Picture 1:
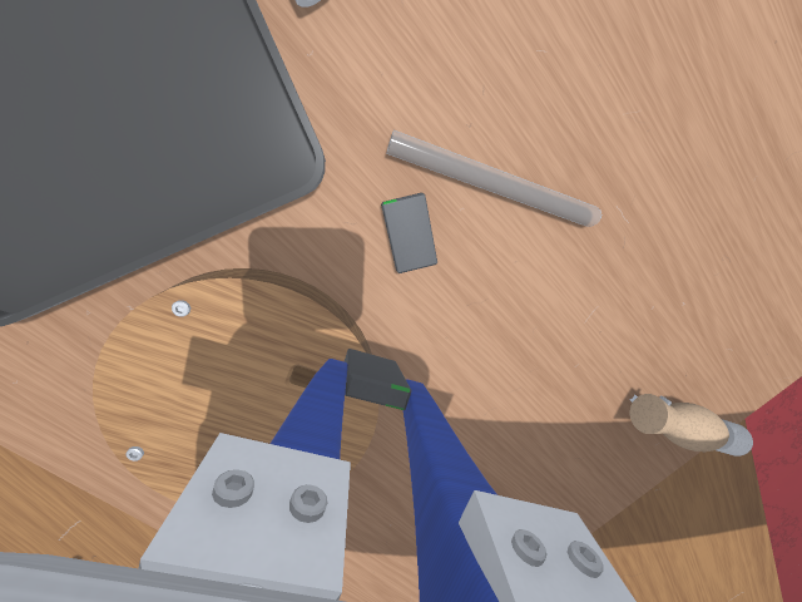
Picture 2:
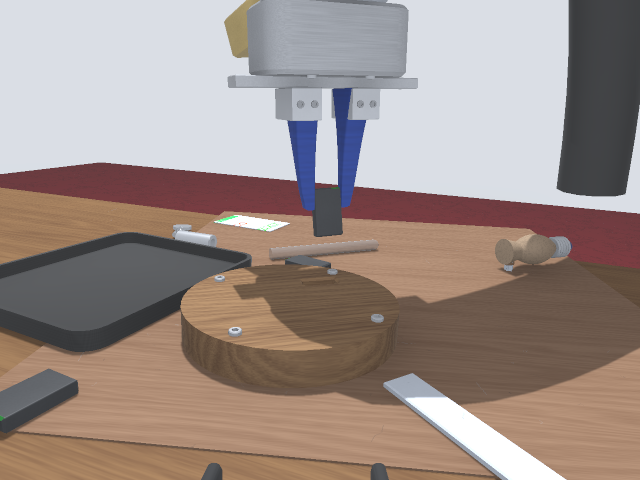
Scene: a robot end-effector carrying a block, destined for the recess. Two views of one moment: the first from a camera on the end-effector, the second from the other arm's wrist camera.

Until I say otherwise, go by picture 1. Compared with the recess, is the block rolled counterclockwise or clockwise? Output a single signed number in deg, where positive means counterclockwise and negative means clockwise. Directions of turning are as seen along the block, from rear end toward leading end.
+6

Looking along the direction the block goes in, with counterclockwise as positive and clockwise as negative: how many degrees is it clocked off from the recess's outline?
6°

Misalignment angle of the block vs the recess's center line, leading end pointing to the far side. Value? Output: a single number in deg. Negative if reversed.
+11

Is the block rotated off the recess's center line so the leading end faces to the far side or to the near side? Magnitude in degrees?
far side, 11 deg

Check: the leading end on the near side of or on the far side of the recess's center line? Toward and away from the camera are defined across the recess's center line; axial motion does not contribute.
near side

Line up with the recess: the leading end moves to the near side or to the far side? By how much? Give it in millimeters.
far side, 20 mm

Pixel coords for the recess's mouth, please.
(314, 383)

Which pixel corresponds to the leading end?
(369, 362)

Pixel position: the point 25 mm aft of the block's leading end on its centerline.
(376, 388)

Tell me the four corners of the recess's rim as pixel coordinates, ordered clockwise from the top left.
(294, 366), (341, 382), (333, 399), (287, 384)

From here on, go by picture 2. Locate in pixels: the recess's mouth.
(320, 281)

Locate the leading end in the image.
(328, 235)

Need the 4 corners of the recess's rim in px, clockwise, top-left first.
(301, 279), (334, 277), (339, 282), (305, 284)

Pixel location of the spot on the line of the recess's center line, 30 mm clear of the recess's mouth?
(322, 229)

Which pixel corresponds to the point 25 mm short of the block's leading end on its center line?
(325, 194)

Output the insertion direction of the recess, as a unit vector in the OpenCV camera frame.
[-0.04, 0.96, 0.27]

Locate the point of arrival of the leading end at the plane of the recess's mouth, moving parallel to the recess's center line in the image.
(327, 265)

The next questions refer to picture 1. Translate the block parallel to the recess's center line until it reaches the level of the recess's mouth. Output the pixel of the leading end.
(367, 340)
